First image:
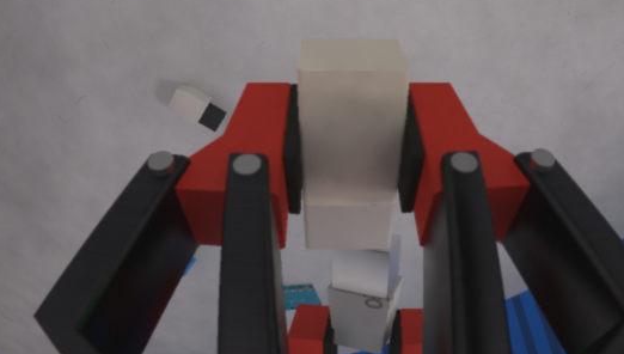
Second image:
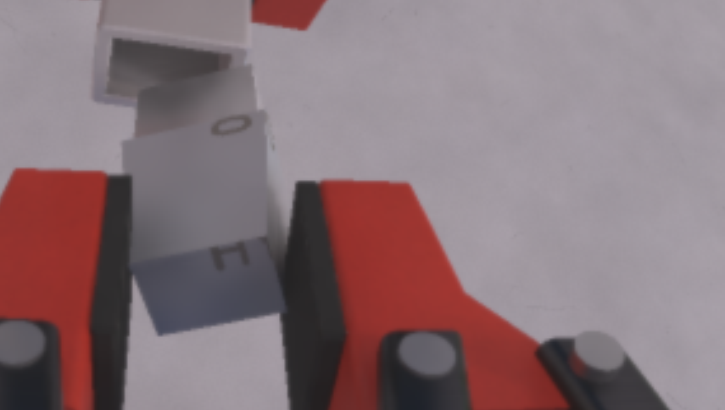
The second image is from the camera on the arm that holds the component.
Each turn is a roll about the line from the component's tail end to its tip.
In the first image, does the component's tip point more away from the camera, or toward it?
Toward

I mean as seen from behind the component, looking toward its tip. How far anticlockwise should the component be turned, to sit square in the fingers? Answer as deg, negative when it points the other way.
-17
